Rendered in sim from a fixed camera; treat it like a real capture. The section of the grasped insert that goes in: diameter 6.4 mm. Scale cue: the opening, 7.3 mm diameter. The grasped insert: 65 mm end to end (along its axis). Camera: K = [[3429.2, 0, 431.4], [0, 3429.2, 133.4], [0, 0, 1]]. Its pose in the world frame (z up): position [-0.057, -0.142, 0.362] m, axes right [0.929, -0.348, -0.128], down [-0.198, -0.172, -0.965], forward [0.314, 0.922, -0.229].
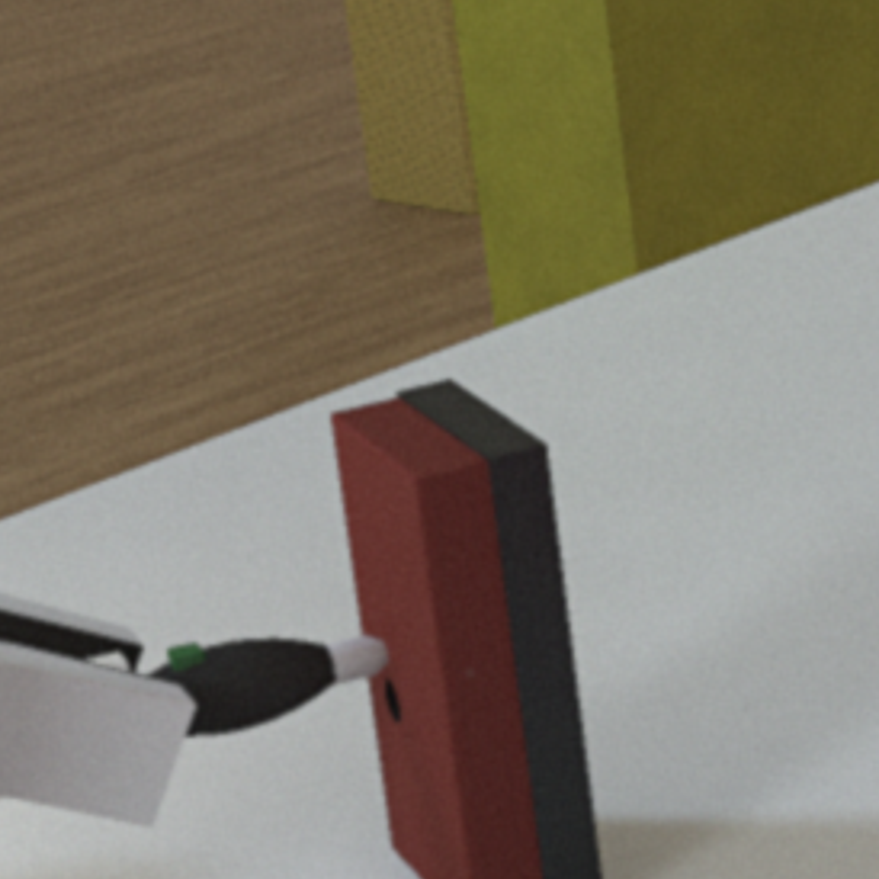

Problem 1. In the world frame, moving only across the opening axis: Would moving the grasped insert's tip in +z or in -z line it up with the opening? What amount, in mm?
8 mm -z

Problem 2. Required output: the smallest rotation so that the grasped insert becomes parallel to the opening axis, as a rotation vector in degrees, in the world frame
[0, -2, 1]

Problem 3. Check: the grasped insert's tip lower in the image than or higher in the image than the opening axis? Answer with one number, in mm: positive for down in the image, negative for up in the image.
-8

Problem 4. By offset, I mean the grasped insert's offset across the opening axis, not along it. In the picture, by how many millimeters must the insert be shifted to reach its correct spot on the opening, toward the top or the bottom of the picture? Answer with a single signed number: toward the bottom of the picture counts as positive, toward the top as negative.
+8 mm

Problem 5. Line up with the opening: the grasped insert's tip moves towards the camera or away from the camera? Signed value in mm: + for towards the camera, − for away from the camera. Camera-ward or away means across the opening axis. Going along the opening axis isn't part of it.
-3

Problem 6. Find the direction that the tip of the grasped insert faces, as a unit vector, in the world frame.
[1.00, -0.01, -0.03]

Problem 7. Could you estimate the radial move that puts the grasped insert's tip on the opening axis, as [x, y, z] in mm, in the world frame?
[0.0, -0.6, -8.0]
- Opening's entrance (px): [392, 700]
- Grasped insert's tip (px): [383, 652]
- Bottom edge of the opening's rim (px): [398, 723]
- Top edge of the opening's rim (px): [386, 678]
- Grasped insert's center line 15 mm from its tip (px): [291, 673]
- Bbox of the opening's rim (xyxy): [384, 678, 401, 723]
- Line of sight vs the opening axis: 75 degrees
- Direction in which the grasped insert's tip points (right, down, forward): [0.94, -0.17, 0.31]
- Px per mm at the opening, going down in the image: 6.5
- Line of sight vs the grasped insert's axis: 74 degrees

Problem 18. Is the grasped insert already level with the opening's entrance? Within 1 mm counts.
Yes
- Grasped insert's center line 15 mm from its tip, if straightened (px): [292, 676]
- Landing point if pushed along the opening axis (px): [384, 652]
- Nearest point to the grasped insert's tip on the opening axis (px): [391, 701]
